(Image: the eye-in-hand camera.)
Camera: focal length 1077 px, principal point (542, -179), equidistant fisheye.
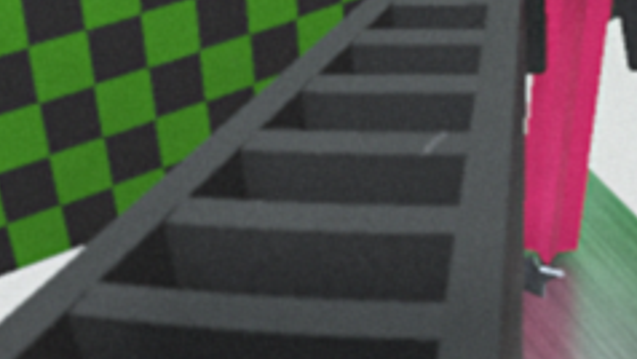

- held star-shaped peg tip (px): (547, 241)
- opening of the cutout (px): (526, 276)
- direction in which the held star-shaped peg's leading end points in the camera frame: [-0.07, 0.88, 0.47]
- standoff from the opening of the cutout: 2.5 mm
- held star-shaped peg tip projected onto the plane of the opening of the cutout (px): (546, 252)

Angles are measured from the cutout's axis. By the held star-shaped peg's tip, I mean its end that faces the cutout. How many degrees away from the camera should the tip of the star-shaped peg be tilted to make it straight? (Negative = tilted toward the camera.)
-12°

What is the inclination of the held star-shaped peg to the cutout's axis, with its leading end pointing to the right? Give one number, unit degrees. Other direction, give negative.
-2

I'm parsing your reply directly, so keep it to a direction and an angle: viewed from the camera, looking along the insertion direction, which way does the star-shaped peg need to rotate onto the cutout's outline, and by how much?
counterclockwise 28°

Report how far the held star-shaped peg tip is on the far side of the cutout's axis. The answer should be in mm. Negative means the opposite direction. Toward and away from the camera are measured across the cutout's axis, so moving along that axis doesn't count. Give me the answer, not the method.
6.4
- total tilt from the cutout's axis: 12 degrees
